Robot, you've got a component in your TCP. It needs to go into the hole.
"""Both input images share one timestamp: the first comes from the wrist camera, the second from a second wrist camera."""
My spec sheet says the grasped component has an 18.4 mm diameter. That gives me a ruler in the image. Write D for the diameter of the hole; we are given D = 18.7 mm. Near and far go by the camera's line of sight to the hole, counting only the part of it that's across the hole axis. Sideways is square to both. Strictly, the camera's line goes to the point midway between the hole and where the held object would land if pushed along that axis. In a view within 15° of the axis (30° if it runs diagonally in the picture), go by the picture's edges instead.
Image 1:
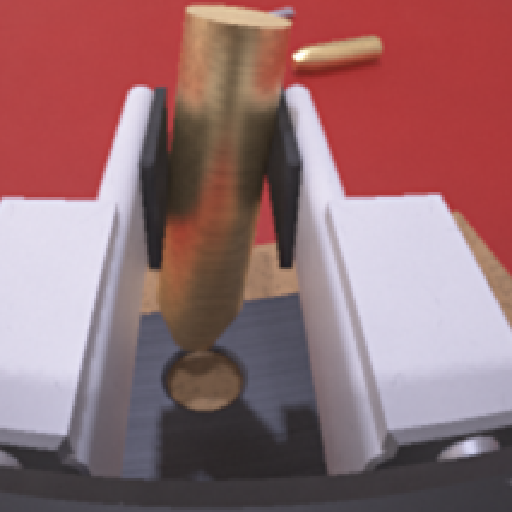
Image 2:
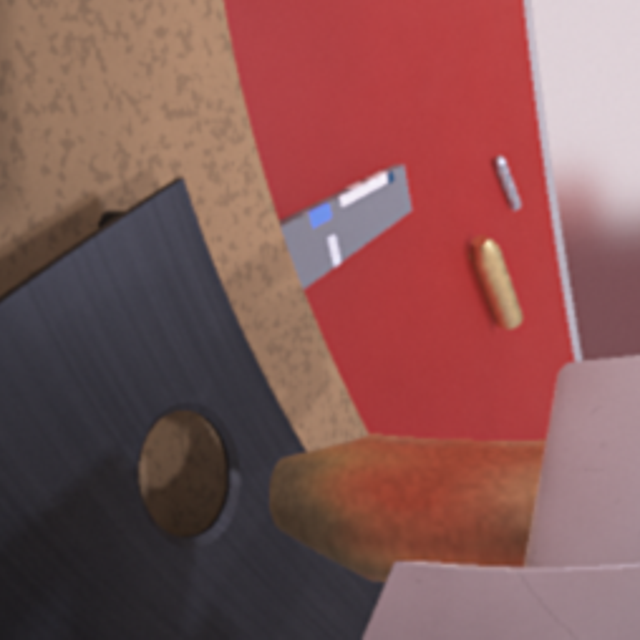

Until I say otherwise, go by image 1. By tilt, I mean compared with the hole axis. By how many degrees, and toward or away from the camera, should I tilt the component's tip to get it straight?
9 degrees, away from the camera.
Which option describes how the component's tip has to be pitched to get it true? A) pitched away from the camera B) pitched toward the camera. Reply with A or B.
A
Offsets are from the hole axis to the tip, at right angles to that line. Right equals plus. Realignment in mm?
2.1 mm
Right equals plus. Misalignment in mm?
-2.1 mm
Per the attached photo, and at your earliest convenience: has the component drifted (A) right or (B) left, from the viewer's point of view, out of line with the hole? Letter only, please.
B
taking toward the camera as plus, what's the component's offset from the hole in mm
+0.8 mm
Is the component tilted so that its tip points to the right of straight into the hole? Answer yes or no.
no
